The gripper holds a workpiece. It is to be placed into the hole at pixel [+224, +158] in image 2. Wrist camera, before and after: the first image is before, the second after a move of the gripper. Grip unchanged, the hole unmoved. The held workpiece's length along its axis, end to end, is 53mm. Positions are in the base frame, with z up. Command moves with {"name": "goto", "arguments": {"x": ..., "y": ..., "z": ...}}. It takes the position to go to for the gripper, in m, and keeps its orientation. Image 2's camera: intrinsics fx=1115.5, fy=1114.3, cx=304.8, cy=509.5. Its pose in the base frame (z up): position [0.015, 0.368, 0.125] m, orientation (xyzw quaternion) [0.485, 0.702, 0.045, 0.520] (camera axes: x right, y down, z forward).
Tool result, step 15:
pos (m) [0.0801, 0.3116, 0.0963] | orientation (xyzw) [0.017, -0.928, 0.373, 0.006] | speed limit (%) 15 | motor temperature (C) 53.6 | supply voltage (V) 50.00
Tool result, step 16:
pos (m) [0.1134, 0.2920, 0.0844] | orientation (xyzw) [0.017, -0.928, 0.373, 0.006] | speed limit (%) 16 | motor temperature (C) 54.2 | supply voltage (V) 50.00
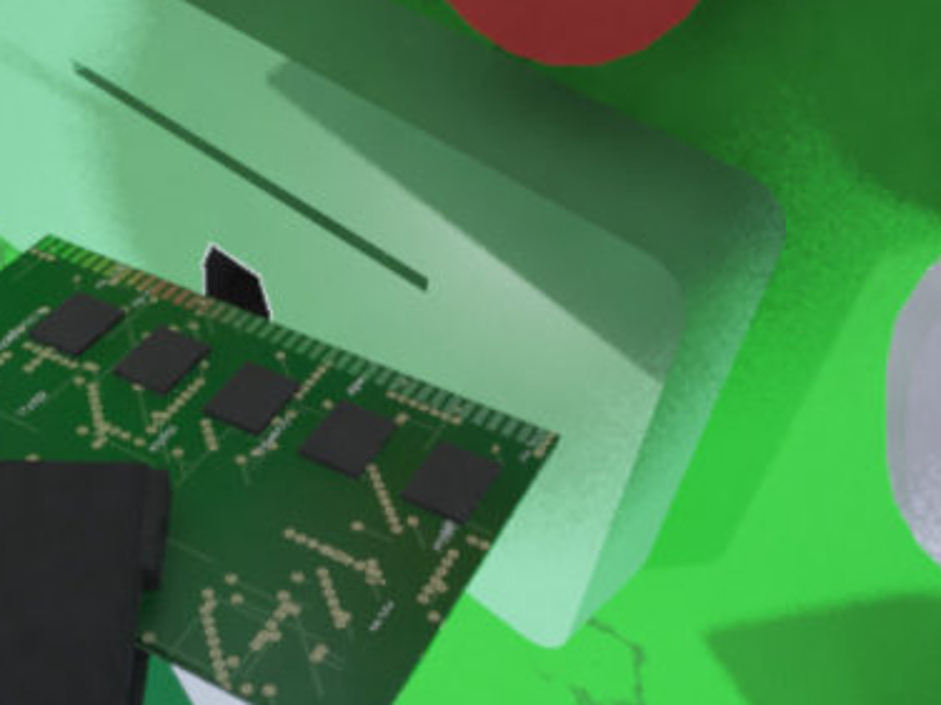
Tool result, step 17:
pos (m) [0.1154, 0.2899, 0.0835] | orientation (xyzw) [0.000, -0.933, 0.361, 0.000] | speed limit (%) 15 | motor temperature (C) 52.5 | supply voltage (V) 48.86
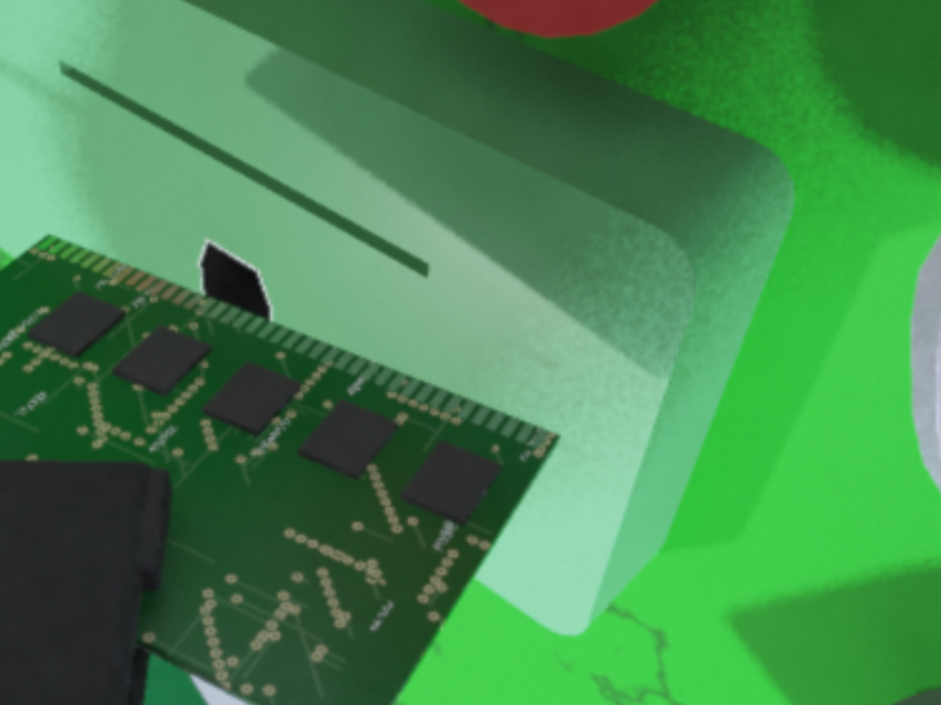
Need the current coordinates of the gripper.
[0.1154, 0.2899, 0.0835]
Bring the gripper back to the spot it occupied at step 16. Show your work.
Now at [0.1154, 0.2899, 0.0835]
Move by [-0.0020, 0.0021, 0.0009]
x: 0.1154 - 0.0020 = 0.1134
y: 0.2899 + 0.0021 = 0.2920
z: 0.0835 + 0.0009 = 0.0844
=> {"name": "goto", "arguments": {"x": 0.1134, "y": 0.2920, "z": 0.0844}}
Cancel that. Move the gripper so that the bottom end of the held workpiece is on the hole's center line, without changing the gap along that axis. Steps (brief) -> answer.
Now at [0.1154, 0.2899, 0.0835]
Move by [-0.0028, -0.0324, 0.0000]
x: 0.1154 - 0.0028 = 0.1126
y: 0.2899 - 0.0324 = 0.2575
z: 0.0835 + 0.0000 = 0.0835
=> {"name": "goto", "arguments": {"x": 0.1126, "y": 0.2575, "z": 0.0835}}
